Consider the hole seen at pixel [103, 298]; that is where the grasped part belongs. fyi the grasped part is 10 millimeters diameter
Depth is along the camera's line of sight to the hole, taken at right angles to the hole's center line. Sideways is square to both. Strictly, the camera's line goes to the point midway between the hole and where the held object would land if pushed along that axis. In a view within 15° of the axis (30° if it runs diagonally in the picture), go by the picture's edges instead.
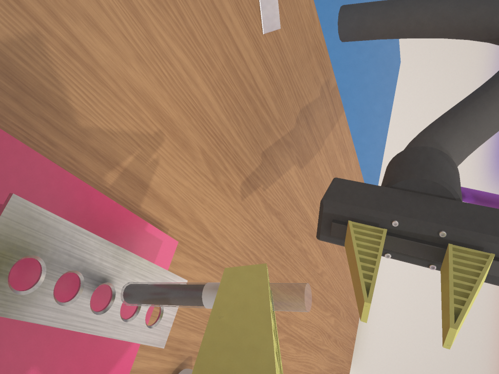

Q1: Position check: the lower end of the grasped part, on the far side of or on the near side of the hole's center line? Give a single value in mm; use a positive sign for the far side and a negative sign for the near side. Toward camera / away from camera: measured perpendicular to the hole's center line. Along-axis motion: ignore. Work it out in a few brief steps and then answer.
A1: Tip at (127, 293), hole at (103, 298)
Gap along the axis ≈ 7.2 mm
Pushed straight in, it lands at (116, 290)
Its miss has a component of 8.6 px to the far side
Scale that way ≈ 1.6 px/mm
Offset = 8.6 / 1.6 = 5.4 mm
Final answer: 5.4
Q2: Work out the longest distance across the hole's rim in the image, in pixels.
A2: 29 px
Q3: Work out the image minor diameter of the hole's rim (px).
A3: 19 px
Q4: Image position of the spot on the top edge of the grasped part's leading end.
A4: (130, 283)
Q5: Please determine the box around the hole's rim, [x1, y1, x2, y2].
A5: [92, 284, 113, 312]
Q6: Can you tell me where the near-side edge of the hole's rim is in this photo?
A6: (93, 295)
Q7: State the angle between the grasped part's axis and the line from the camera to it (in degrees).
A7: 49 degrees
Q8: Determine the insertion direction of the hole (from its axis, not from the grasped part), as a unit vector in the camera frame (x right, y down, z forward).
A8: [-0.88, -0.09, 0.46]
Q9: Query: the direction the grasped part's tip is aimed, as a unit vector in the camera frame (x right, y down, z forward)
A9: [-0.92, 0.09, 0.39]
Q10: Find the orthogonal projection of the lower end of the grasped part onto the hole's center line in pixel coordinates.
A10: (115, 302)
